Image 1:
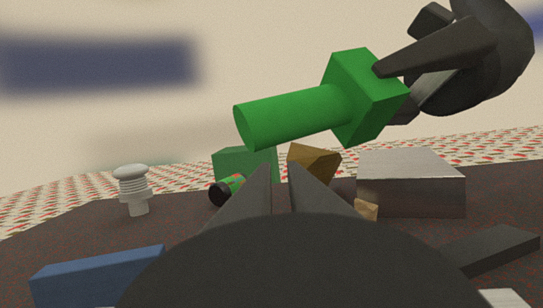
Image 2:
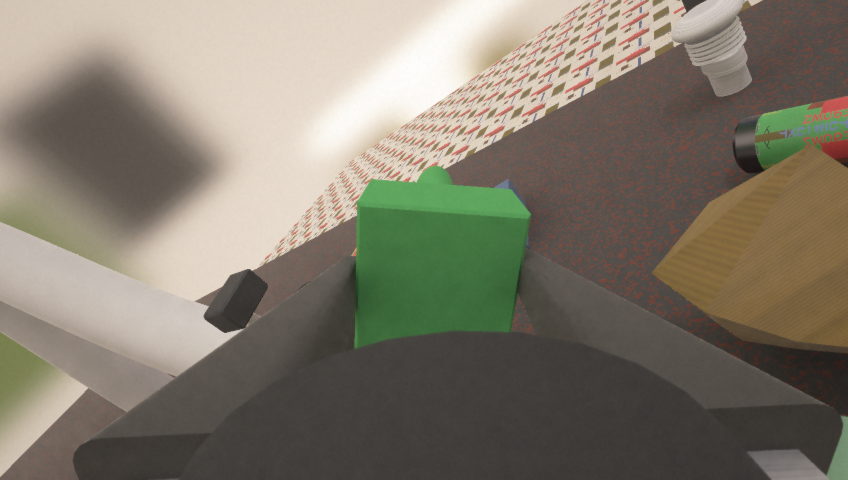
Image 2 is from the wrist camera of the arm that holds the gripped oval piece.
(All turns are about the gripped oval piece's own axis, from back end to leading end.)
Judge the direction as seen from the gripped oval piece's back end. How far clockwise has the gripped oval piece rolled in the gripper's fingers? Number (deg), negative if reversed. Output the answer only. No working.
+7

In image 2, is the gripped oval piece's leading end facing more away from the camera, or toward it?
away

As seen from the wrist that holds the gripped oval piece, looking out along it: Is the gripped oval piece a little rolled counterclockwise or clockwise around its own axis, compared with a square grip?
clockwise
